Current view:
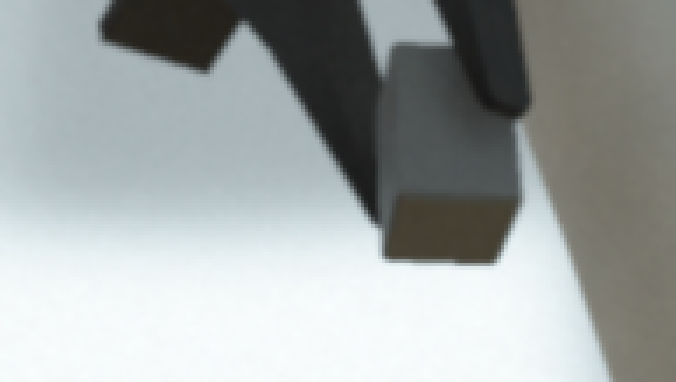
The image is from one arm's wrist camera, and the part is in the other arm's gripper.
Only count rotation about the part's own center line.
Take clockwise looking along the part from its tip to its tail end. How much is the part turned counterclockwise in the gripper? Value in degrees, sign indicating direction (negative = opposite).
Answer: +27.2
